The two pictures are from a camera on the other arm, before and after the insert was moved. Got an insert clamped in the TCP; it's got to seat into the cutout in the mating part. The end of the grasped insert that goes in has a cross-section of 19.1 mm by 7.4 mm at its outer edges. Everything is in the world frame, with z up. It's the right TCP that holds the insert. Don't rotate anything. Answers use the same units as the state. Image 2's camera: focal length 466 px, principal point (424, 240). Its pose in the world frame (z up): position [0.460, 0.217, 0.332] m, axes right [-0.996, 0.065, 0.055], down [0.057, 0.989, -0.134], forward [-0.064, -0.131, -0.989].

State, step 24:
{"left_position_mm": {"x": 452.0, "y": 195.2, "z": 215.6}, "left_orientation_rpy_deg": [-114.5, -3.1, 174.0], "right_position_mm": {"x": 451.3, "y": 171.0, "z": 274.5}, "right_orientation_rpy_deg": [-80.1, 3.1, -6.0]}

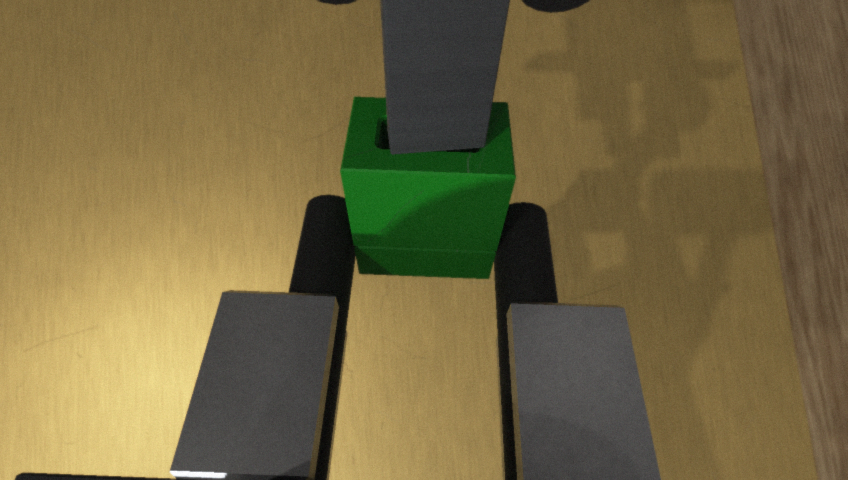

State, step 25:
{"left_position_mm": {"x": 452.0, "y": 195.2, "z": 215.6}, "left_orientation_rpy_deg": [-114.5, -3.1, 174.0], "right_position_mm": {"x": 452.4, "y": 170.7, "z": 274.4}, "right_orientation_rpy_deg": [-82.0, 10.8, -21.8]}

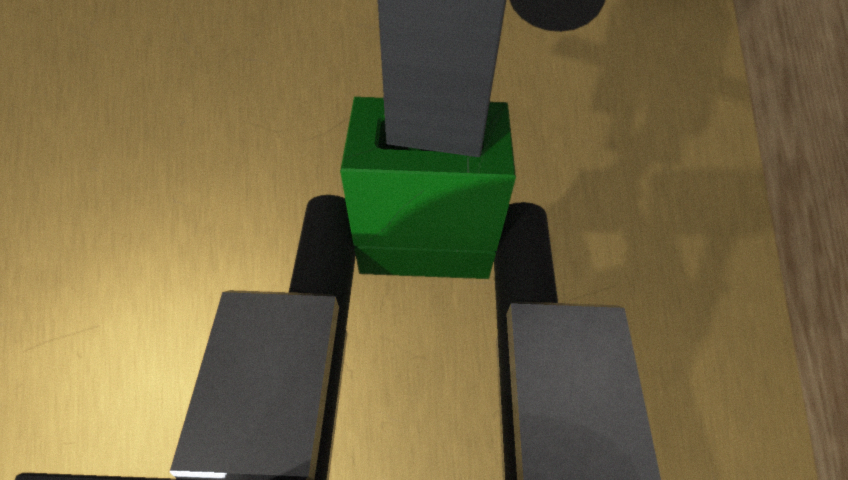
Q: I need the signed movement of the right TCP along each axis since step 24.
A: {"x": 1.1, "y": -0.3, "z": -0.1}
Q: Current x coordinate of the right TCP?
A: 452.4
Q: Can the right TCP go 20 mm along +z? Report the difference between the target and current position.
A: {"x": 0.0, "y": 0.0, "z": 20.0}
